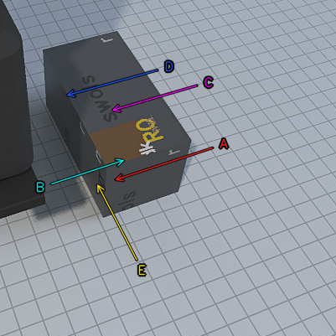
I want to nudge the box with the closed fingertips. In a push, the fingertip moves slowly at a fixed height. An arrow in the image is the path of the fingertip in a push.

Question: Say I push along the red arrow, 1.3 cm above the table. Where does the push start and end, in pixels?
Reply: From (212, 147) to (116, 179)

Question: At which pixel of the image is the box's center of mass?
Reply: (110, 120)

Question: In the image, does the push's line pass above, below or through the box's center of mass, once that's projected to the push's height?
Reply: Below it

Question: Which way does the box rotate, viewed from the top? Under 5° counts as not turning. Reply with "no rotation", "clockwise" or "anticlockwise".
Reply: clockwise
